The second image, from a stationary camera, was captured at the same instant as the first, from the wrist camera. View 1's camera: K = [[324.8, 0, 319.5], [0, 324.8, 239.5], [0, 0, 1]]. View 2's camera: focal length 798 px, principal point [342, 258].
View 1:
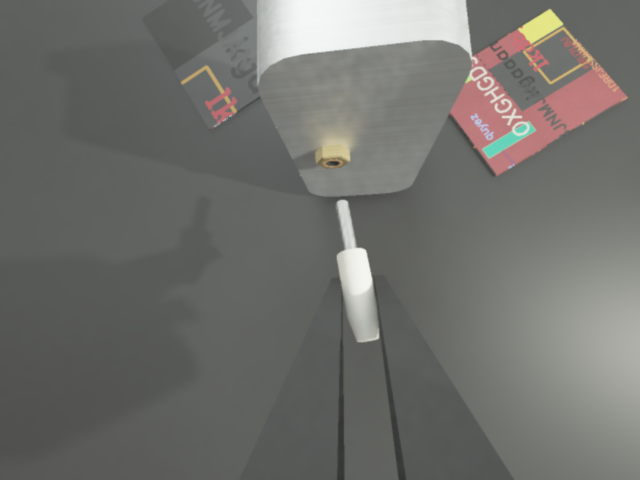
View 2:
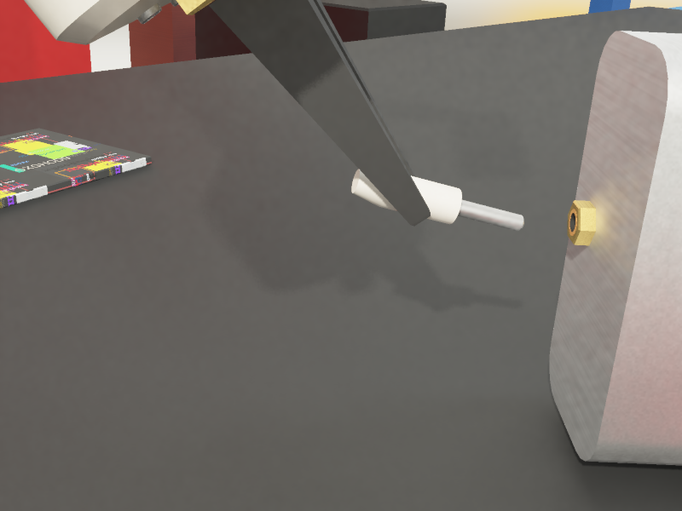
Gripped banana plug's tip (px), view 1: [341, 202]
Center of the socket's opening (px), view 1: [332, 163]
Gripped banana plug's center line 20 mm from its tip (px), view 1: [352, 260]
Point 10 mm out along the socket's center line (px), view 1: [334, 193]
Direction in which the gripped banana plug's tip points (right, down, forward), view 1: [-0.14, -0.91, 0.40]
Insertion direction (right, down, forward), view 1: [-0.03, -0.99, 0.15]
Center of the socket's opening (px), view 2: [572, 222]
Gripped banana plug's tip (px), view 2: [521, 223]
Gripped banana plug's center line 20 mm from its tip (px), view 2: [446, 204]
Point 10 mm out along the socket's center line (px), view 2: [532, 220]
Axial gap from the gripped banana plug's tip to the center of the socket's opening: 13.1 mm
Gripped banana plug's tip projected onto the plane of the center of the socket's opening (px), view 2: [575, 226]
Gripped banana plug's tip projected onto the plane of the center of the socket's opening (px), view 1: [339, 163]
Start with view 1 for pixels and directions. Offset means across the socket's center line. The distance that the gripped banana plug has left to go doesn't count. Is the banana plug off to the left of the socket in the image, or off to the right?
It's off to the right.
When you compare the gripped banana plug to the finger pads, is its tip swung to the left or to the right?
Left
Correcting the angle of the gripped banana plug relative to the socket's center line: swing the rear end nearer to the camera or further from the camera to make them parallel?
Further
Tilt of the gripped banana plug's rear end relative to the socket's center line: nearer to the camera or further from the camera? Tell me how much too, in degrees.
Nearer, 15 degrees
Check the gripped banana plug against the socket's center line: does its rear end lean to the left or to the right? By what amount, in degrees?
Right, 7 degrees
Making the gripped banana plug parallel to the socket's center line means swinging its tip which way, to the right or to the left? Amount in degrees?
Right, 7 degrees
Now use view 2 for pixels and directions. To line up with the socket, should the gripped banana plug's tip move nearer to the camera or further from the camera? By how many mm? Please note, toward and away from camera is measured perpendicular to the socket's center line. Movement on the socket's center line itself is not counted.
Further, 2.0 mm
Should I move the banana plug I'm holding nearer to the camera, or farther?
I should move it farther.
